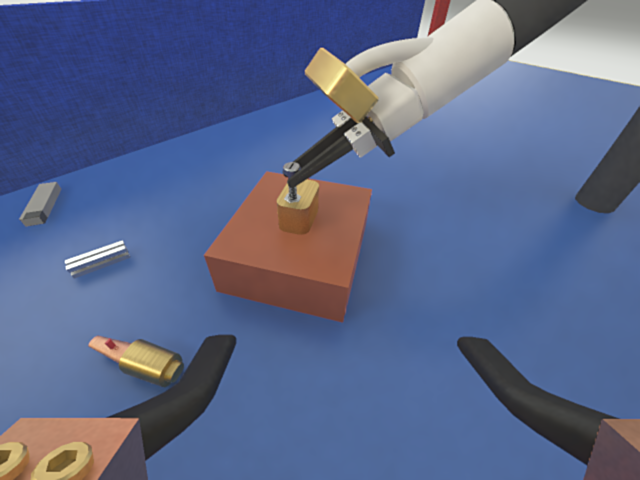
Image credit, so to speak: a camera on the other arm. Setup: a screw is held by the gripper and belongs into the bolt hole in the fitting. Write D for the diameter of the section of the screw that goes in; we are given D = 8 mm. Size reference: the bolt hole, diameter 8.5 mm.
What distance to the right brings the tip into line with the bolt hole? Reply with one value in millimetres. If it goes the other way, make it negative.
0
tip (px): [292, 197]
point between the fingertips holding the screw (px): [286, 180]
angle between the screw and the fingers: 58°
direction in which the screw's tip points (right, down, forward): [-0.03, 0.73, 0.69]
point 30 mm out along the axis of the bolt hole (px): [291, 169]
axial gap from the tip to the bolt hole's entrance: 0 mm
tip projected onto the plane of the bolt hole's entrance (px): [292, 197]
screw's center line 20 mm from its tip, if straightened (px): [292, 179]
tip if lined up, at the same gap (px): [292, 197]
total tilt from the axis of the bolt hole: 0°
